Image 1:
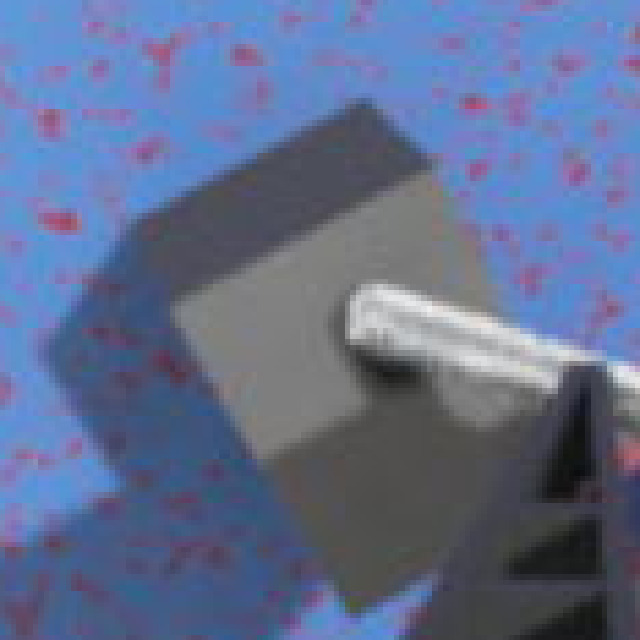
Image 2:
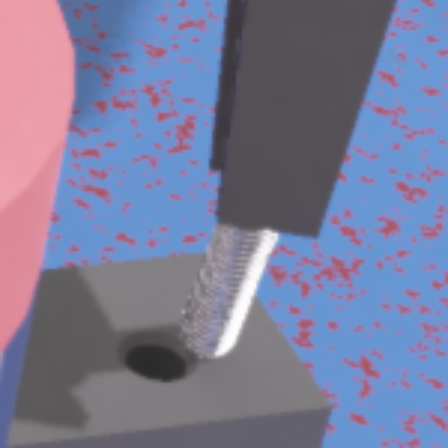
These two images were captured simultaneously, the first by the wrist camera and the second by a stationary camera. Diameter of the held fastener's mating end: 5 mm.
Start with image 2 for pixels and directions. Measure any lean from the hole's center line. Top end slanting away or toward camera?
toward

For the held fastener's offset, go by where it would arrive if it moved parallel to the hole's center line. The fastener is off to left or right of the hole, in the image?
Right

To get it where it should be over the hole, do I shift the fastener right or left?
left

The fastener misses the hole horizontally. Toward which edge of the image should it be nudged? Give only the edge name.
left

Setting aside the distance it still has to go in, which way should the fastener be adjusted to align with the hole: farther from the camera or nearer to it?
Nearer

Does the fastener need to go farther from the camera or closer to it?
Closer to the camera, by 3.0 mm.

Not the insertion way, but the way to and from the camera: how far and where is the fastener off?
3.0 mm too far from the camera
